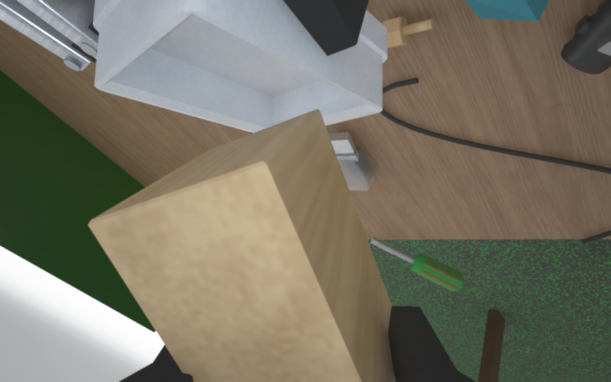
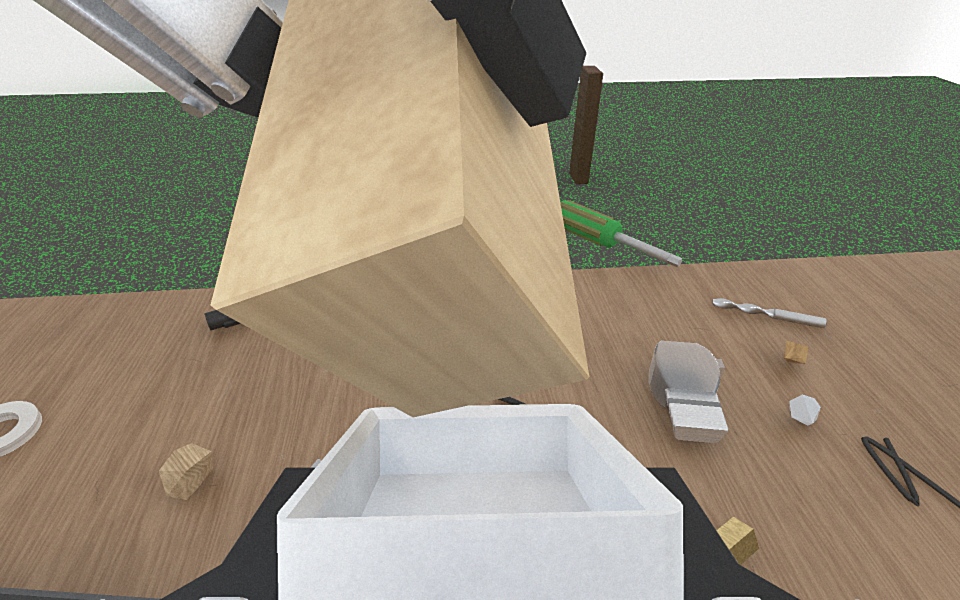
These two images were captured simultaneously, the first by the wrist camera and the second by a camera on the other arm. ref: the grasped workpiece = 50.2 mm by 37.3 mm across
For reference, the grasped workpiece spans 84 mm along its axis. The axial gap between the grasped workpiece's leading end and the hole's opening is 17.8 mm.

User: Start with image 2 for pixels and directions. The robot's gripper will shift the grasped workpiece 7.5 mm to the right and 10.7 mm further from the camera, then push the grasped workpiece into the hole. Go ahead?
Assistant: Not yet. Swing the grasped workpiece's back end 33° nearer to the camera, pivoting on its tip. Roll it 26° anticlockwise, as seen from its back end. Then make that move, and slide it straight in.
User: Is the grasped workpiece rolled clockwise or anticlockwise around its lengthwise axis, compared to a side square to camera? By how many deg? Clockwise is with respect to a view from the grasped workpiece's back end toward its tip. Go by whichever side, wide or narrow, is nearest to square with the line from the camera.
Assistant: 30° clockwise
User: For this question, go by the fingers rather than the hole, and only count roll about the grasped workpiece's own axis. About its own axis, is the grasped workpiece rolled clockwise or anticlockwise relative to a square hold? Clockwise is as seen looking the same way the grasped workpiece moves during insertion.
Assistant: Anticlockwise
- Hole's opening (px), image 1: [248, 100]
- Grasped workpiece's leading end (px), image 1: [227, 152]
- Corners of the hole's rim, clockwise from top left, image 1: [110, 88], [196, 23], [370, 110], [272, 134]
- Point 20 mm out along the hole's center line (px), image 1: [245, 171]
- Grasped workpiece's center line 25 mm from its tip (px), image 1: [270, 243]
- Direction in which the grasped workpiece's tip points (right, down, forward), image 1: [-0.36, -0.89, -0.29]
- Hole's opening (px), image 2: [476, 443]
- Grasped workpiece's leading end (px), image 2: [429, 350]
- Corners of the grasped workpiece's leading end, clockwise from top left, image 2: [216, 309], [461, 224], [586, 379], [412, 417]
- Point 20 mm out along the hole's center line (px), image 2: [475, 330]
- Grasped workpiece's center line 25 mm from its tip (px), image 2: [430, 225]
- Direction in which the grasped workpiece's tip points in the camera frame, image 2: [0.05, 0.85, -0.53]
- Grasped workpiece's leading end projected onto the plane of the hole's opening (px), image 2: [431, 464]
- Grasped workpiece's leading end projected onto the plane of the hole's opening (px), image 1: [231, 79]
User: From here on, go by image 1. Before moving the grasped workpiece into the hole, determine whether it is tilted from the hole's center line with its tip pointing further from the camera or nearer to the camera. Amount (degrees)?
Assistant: 19° nearer
